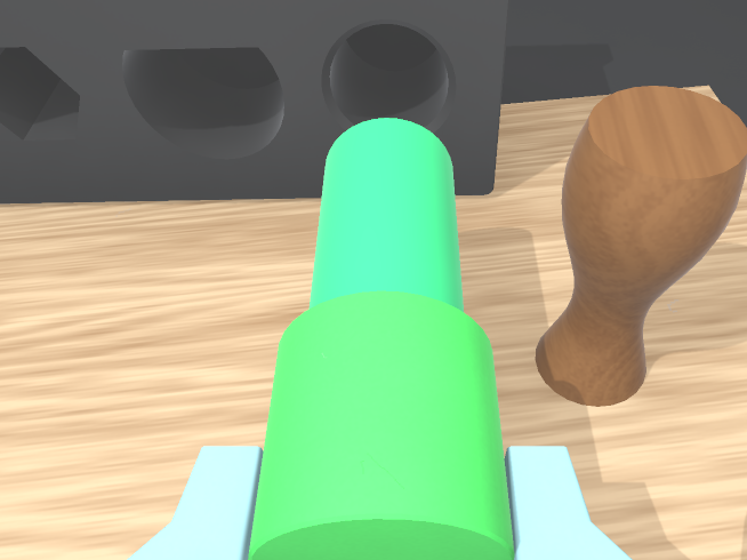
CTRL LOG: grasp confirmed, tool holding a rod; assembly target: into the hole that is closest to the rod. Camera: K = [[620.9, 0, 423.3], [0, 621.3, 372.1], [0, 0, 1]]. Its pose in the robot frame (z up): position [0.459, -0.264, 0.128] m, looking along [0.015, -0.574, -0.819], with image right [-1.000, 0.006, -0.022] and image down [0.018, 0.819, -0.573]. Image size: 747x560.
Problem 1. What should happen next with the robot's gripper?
Shift the rod 1.2 mm left. Then push it straight in.

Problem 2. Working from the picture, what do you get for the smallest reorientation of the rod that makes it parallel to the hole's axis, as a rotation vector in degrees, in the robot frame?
[0, 0, -1]

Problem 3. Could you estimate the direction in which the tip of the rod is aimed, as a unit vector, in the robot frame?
[0.02, -1.00, -0.01]

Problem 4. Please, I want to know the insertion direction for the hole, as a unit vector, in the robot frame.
[-0.01, -1.00, 0.00]

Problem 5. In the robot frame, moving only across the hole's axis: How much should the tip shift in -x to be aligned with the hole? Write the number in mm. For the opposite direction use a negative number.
-1.2

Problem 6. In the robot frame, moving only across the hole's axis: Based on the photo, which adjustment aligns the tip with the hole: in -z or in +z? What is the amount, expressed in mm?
+z, 0.4 mm
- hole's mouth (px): (389, 89)
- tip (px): (389, 176)
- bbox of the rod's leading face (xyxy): [325, 118, 452, 225]
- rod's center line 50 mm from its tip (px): (386, 348)
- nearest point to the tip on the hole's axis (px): (384, 174)
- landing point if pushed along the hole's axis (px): (393, 90)
